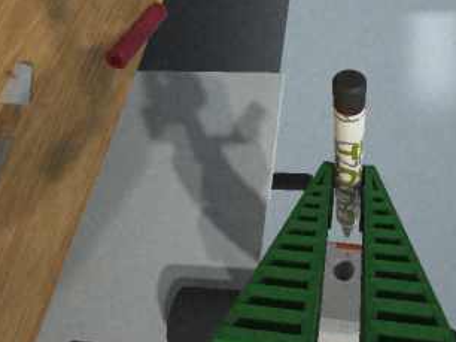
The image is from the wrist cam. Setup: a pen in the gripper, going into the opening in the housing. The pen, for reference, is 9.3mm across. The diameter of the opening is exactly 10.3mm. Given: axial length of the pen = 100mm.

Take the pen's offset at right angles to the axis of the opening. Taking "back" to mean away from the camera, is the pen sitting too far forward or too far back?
too far back
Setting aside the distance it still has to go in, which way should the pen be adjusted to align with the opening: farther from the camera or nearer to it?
Nearer
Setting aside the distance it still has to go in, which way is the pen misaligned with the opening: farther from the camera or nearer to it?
Farther
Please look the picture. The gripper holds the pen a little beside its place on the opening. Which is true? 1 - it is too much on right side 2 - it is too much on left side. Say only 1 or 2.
1
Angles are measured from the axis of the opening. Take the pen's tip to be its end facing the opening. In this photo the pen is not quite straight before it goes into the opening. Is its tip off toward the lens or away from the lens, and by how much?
Away from the lens, 7°
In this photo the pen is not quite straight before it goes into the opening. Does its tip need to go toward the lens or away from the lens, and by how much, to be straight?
Toward the lens, 7°
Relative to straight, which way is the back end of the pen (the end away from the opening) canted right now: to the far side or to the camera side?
Camera side
